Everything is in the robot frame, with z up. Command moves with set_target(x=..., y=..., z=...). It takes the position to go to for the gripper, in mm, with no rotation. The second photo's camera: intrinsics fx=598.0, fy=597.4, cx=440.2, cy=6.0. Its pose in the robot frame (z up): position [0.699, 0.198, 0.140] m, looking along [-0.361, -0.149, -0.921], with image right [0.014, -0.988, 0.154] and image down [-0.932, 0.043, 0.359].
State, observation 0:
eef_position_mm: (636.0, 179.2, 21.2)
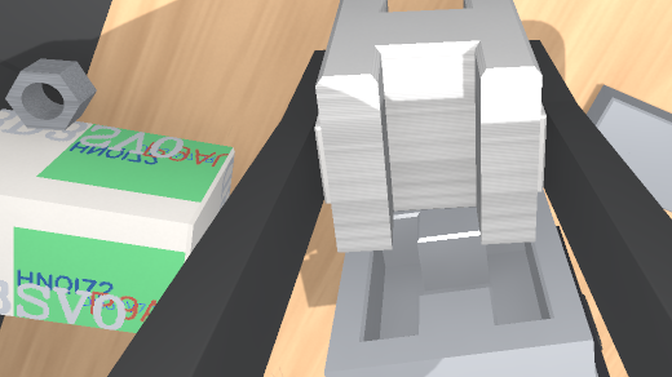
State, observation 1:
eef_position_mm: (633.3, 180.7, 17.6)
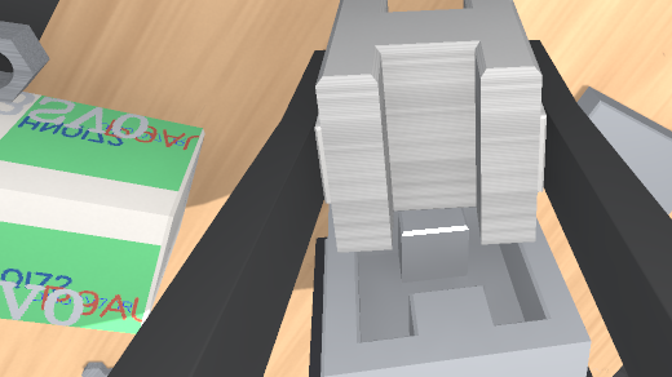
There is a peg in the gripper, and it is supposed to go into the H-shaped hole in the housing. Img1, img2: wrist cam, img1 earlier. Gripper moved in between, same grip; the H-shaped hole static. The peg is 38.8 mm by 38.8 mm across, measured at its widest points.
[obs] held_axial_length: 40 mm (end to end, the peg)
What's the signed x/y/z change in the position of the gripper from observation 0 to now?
(-2.7, 1.5, -3.6)
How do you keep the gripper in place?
set_target(x=633.3, y=180.7, z=17.6)
